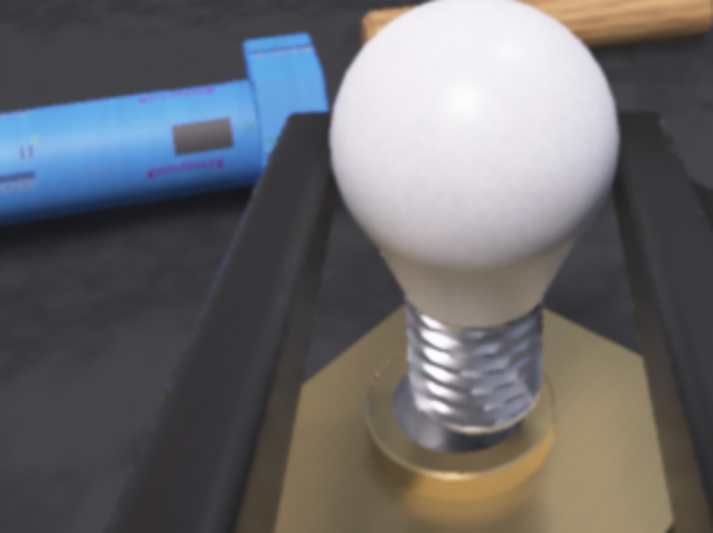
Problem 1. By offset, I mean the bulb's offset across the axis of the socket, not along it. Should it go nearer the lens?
No

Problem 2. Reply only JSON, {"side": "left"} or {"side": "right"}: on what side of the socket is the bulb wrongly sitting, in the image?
{"side": "right"}
